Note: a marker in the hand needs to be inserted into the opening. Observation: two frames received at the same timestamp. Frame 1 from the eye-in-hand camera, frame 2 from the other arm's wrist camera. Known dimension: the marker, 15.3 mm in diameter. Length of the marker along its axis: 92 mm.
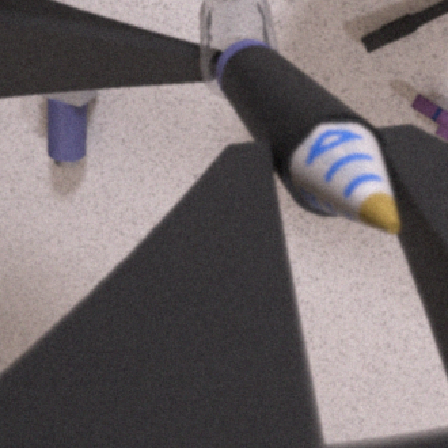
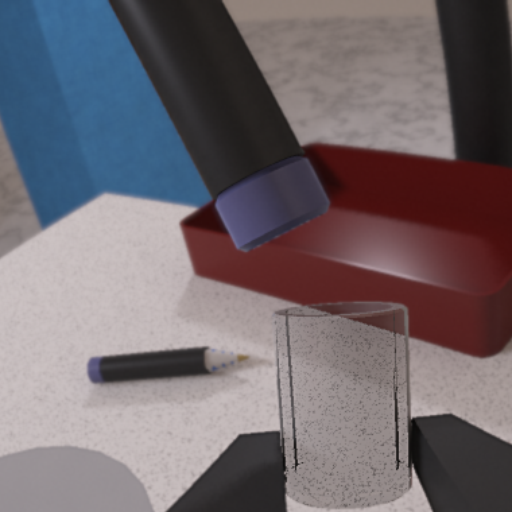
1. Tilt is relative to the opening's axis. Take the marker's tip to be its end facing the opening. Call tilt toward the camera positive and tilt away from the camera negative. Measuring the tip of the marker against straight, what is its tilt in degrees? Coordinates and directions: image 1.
-21°
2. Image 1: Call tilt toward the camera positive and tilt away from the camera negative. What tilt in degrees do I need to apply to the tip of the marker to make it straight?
+21°
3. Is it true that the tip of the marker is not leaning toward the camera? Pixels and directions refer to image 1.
Yes
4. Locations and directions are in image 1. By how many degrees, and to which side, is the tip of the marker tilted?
9° to the left
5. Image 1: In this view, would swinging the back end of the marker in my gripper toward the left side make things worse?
No
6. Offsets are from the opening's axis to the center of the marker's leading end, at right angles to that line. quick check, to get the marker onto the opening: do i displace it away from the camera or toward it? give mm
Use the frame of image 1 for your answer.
away from the camera, 7 mm
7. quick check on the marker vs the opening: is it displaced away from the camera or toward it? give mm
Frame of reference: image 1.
toward the camera, 7 mm
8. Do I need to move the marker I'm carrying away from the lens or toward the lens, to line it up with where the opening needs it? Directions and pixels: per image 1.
I need to move it away from the lens.
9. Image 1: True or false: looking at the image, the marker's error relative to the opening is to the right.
True
